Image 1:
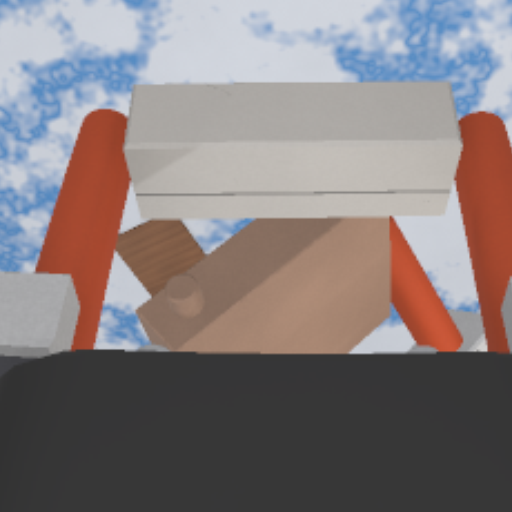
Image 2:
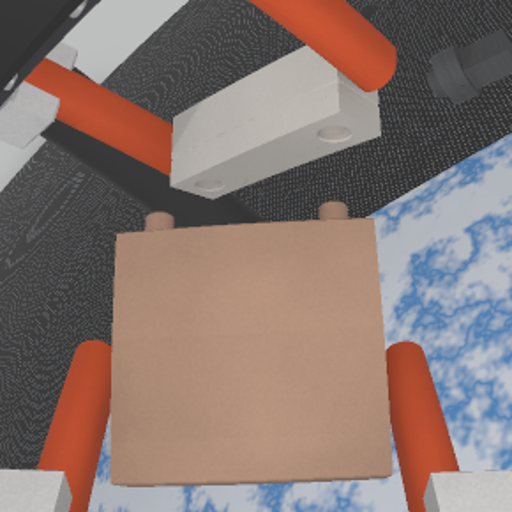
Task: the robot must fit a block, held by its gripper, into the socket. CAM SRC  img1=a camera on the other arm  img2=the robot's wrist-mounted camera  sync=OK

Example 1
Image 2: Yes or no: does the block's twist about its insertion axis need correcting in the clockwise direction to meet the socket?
No
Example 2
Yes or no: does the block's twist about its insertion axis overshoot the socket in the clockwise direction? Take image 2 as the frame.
Yes
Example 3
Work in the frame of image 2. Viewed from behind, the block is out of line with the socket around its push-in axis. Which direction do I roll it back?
Counterclockwise
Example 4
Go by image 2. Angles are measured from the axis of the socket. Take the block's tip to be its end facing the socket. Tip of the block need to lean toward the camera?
Yes
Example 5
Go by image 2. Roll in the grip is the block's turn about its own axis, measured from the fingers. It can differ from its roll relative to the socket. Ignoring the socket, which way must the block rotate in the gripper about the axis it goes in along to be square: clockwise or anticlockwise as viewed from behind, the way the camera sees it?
clockwise
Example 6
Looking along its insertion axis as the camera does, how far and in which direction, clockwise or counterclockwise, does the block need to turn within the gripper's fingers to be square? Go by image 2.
It needs to turn 5° clockwise in the fingers.
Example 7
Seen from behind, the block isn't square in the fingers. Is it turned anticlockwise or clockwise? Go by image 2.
anticlockwise
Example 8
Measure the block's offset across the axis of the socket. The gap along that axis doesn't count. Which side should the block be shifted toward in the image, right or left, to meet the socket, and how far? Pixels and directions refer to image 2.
Right, 5.7 mm
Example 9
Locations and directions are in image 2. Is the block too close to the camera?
No.
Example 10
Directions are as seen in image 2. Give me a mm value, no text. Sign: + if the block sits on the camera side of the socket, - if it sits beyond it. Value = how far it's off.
-3.9
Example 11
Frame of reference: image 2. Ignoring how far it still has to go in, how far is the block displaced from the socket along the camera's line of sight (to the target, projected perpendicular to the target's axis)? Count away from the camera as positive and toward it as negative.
+3.9 mm
